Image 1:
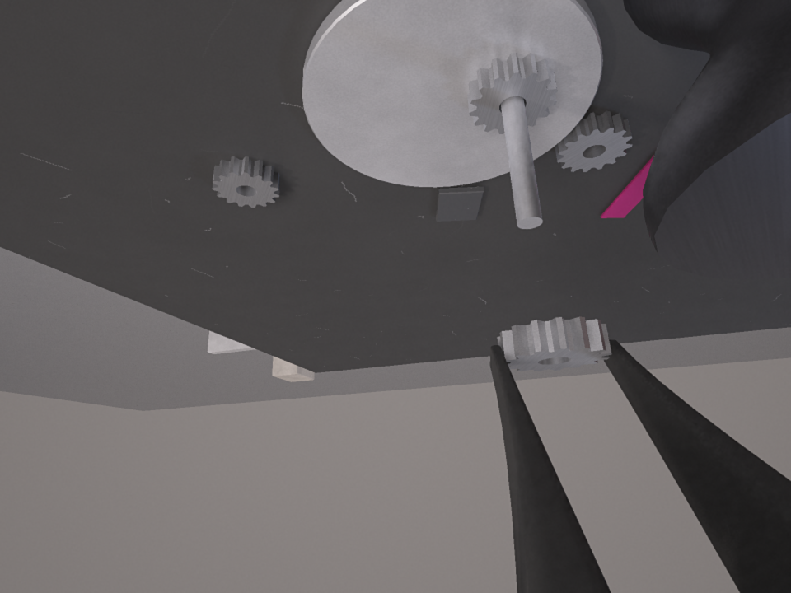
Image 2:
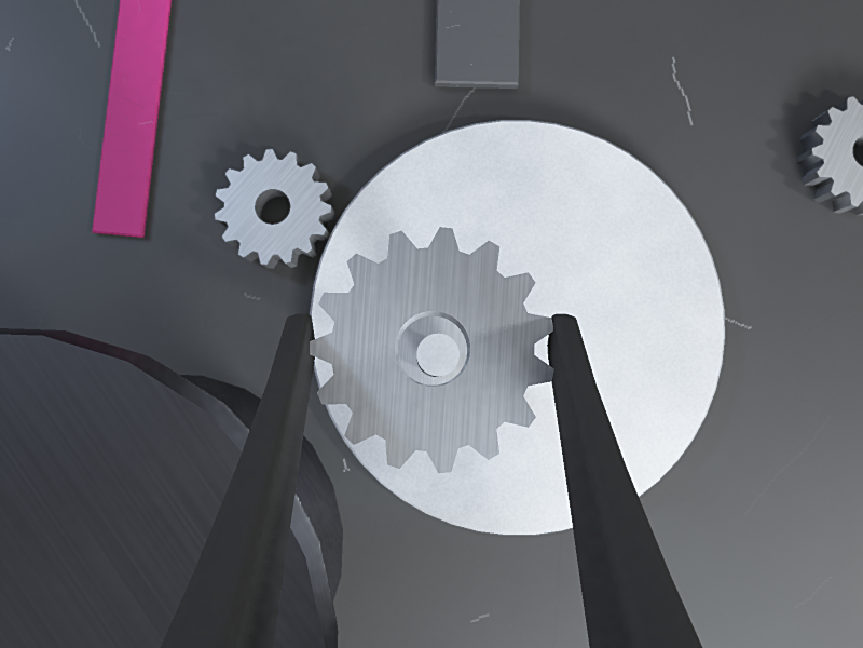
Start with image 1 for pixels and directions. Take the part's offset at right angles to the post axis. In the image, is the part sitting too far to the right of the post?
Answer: Yes
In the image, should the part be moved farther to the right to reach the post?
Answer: No
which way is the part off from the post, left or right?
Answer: right
